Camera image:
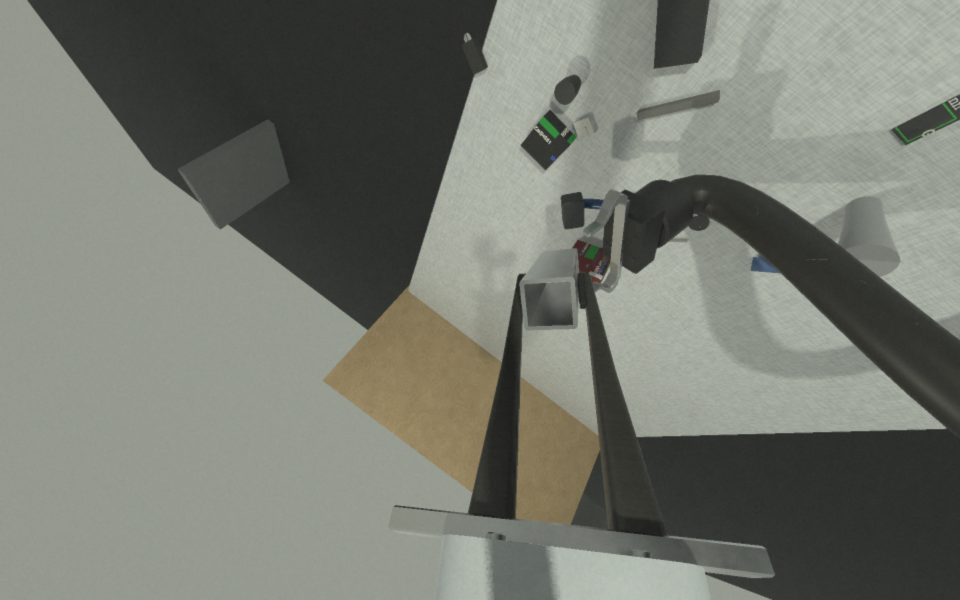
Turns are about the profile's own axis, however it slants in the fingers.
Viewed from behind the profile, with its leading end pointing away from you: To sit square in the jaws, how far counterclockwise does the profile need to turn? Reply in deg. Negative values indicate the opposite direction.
-6
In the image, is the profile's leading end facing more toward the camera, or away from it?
Away
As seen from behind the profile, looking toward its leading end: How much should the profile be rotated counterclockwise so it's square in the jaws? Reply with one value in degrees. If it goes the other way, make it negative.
-6
